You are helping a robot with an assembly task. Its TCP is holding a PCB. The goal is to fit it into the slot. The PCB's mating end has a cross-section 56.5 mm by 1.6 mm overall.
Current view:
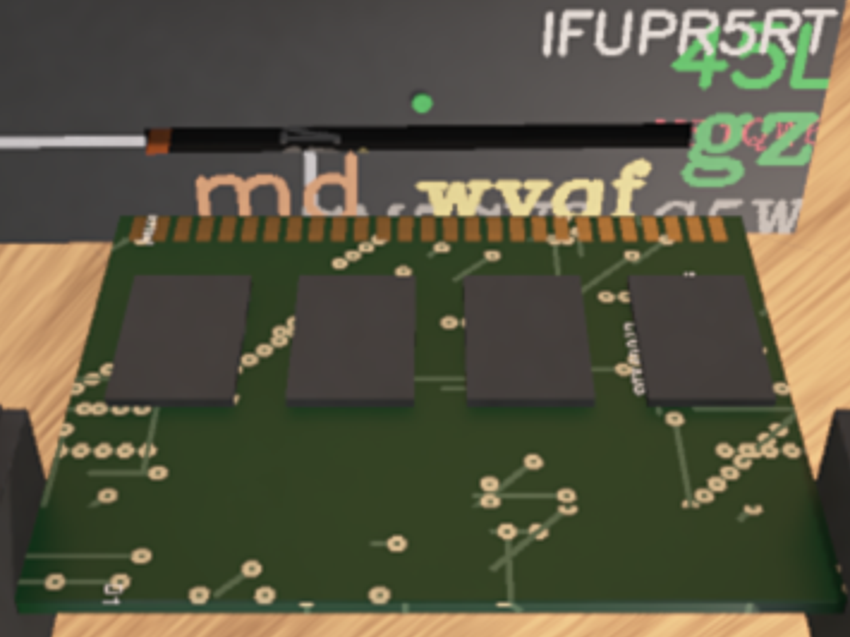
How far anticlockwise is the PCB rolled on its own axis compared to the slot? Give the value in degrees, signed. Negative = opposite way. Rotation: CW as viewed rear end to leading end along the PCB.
1.4

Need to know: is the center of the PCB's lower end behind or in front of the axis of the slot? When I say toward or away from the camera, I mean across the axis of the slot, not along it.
In front

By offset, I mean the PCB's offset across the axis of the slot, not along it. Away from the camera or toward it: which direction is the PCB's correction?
Away from the camera.

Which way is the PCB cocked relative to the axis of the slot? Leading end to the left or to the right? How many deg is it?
3.3 deg right

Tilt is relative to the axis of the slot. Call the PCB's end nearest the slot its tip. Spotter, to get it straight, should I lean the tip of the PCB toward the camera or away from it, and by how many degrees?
Away from the camera, 1.6°

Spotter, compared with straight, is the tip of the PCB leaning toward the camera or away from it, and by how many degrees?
Toward the camera, 1.6°
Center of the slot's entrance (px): (421, 138)
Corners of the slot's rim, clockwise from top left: (143, 127), (693, 122), (689, 147), (146, 153)
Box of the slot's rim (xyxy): [143, 122, 693, 153]
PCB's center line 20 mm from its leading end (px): (430, 371)
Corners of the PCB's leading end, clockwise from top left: (129, 213), (732, 213), (729, 227), (131, 227)

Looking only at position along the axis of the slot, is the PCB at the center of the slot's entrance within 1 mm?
No
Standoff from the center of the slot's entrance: 22.5 mm
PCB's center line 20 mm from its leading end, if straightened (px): (444, 365)
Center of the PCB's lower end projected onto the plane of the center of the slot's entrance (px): (418, 94)
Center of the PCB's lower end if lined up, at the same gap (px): (433, 266)
